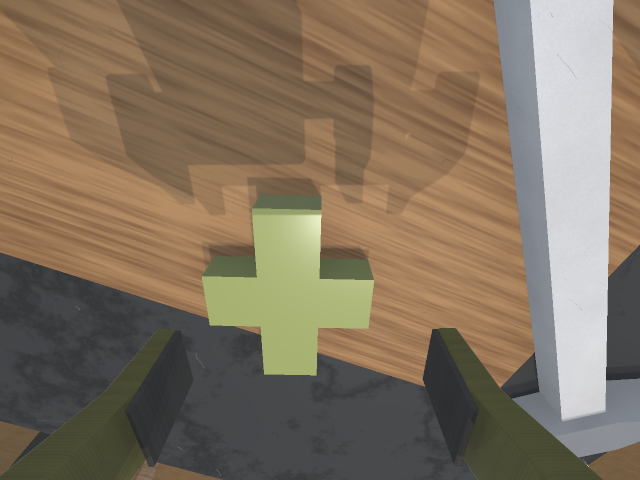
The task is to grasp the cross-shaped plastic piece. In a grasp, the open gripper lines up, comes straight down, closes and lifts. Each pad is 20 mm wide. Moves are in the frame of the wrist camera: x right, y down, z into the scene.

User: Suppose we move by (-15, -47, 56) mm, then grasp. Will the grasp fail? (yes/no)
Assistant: no

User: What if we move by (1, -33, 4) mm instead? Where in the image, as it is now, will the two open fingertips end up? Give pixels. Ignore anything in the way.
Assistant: (195, 241) and (423, 240)

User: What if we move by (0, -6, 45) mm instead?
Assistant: (233, 301) and (390, 301)
